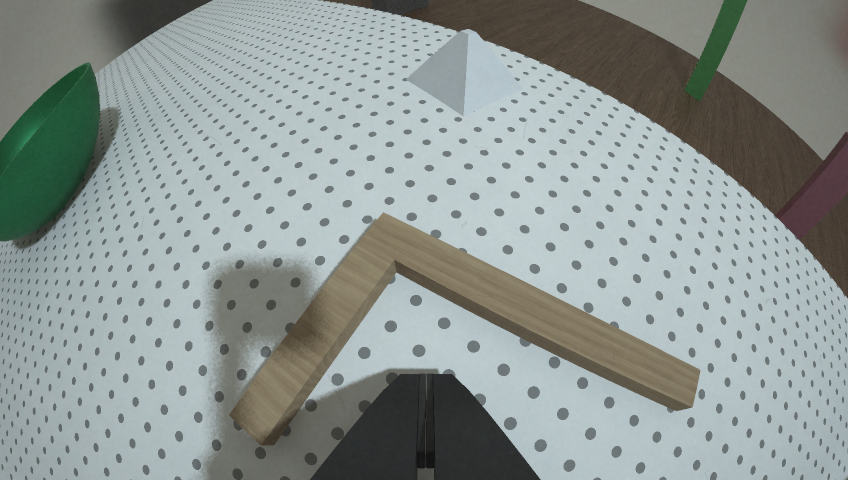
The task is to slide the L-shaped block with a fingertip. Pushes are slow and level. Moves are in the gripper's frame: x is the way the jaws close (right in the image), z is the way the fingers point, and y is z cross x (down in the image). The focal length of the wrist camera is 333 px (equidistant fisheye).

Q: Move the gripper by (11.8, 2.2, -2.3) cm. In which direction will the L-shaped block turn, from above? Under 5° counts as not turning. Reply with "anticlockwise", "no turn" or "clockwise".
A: no turn

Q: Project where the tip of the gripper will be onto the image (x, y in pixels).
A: (715, 418)

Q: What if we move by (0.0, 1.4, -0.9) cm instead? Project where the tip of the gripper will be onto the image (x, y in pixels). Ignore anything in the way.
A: (426, 429)
